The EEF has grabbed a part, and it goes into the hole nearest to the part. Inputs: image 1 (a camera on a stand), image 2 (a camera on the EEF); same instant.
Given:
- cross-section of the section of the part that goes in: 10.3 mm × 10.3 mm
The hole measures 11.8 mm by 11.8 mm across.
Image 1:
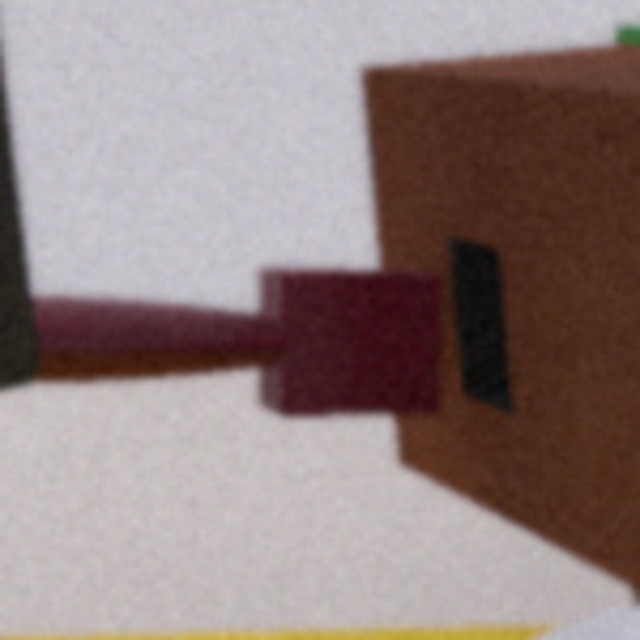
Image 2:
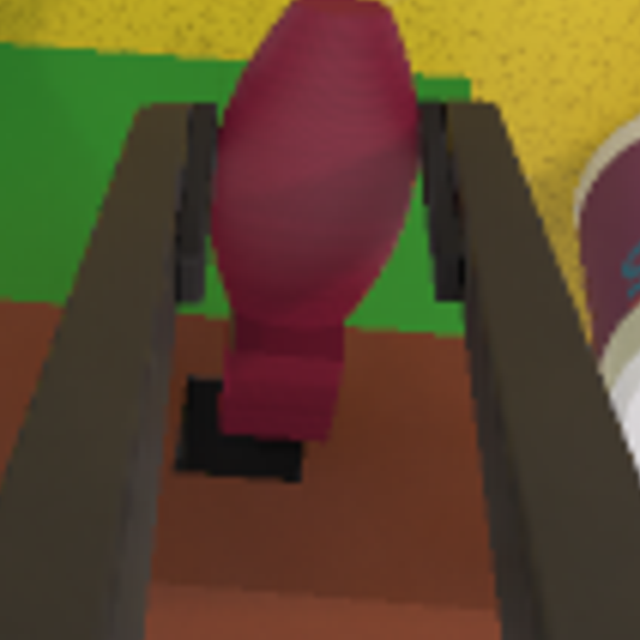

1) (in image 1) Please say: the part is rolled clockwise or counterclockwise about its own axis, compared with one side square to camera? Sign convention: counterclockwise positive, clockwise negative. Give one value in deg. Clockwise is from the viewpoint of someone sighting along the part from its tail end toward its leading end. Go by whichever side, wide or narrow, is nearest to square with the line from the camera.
-4

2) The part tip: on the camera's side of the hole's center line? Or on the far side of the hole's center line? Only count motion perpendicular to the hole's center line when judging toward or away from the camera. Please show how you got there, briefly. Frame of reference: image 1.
Image 1: leading end at [426, 341], hole at [480, 323]
Image 2: leading end at [274, 393], hole at [242, 427]
Let g be the gap along the axis, d the offset away from image 1's camera, and s the offset downward in image 1
s ≈ 0.8 mm
In image 1 it looks 4.1 mm out along the axis: 0.95 g + 0.3 d = 4.1
In image 2 it looks 3.0 mm across the axis (right is positive): 1.0 d - 0.09 s = 3.0
Solving: g = 3.3 mm, d = 3.1 mm
Final answer: far side

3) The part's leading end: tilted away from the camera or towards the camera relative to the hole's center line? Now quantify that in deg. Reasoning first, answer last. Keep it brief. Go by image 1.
If it were straight, the part would be seen about 74° from end-on
It's seen about 77° from end-on
Its tail end leans 77 - 74 = 3° away from the camera, so its leading end points towards the camera
Final answer: towards, 3°

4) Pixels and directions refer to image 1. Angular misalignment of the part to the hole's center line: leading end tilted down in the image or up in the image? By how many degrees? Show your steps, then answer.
Leading end at [426, 341]
20 mm back along its center line: [154, 339]
If it were straight, that would be at [160, 375]
The difference has a component of 36.0 px up in the image
At about 13.95 px/mm, that's 36.0 / 13.95 = 2.6 mm
Its tail end leans asin(2.6 / 20) = 7° that way, so its leading end points down in the image
Final answer: down, 7°

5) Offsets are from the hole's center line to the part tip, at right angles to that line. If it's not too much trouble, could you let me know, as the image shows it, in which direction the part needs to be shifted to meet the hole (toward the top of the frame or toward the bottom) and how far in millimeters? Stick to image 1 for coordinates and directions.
Toward the top of the frame, 0.8 mm

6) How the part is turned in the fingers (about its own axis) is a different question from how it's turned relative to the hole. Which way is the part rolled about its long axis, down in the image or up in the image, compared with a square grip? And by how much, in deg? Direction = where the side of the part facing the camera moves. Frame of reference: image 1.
down, 1°
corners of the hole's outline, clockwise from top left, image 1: [448, 237], [499, 251], [513, 412], [462, 391]
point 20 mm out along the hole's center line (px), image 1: [213, 357]
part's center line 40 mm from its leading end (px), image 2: [328, 83]
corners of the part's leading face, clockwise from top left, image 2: [227, 347], [325, 356], [324, 442], [221, 433]
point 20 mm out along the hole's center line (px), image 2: [250, 263]
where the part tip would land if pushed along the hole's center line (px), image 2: [273, 419]
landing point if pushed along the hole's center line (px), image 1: [469, 335]

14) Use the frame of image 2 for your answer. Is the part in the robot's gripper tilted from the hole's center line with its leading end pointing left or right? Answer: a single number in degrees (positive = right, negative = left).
-4

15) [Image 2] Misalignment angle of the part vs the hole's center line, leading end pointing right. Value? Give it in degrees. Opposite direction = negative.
-4
